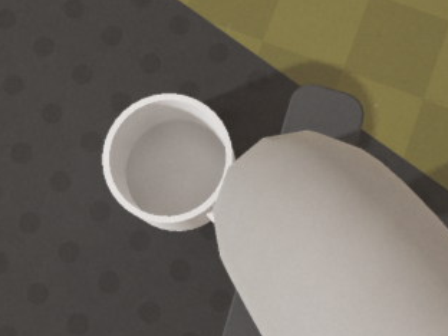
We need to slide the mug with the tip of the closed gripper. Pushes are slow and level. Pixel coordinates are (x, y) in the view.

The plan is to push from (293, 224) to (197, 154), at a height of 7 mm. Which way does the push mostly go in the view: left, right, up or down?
left

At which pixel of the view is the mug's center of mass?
(181, 173)

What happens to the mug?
It slides, and turns counterclockwise by about 20° (seen from above).
